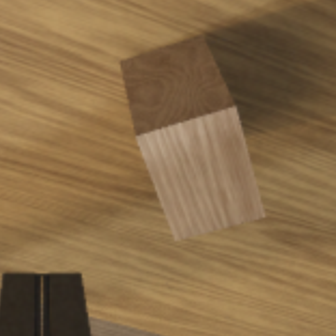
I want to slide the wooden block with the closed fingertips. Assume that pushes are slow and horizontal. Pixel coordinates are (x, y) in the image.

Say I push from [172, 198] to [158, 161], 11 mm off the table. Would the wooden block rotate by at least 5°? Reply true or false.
true
